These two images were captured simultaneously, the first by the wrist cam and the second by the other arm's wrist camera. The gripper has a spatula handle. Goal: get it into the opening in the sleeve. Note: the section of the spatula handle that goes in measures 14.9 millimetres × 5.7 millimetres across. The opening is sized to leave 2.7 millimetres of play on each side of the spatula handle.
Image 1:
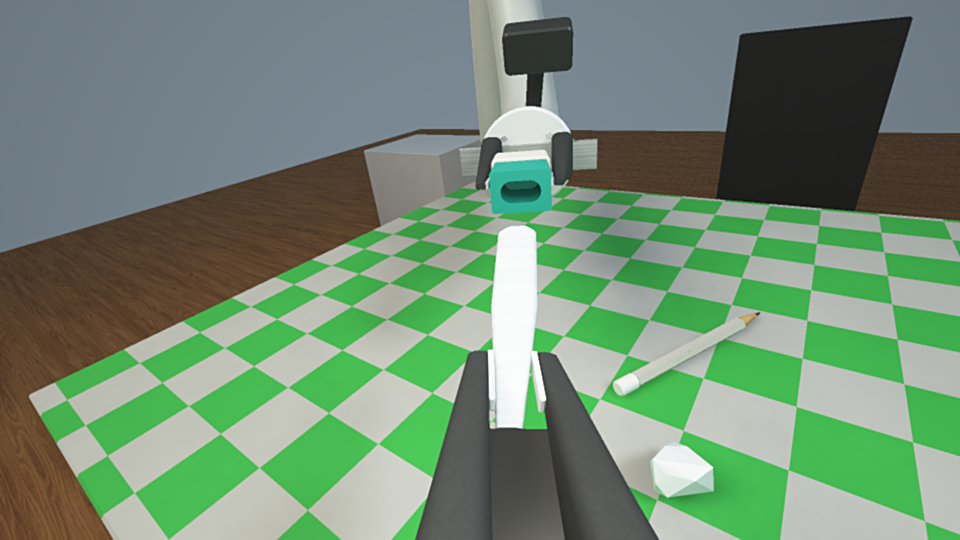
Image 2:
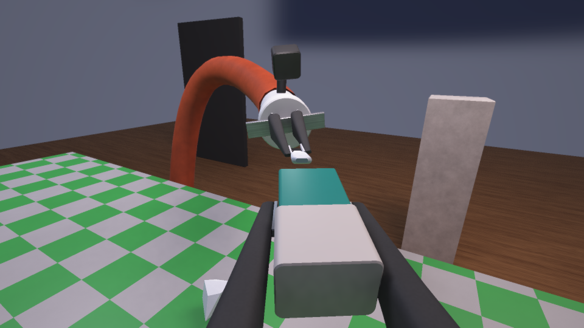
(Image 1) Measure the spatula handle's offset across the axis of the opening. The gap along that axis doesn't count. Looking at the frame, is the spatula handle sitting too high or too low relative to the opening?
Too low

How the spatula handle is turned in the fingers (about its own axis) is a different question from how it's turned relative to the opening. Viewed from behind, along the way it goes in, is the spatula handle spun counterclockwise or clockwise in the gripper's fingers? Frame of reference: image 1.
counterclockwise

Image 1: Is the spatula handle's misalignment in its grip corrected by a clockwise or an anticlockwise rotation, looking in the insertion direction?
Clockwise

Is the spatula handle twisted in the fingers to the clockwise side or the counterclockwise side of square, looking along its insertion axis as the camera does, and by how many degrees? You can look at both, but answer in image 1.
the counterclockwise side, 9 degrees

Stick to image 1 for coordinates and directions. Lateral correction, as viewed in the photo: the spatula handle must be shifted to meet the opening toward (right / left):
Right

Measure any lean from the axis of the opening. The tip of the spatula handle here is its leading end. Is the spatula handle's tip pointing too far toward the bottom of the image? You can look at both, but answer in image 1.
No

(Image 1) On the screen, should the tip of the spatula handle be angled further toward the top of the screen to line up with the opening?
No
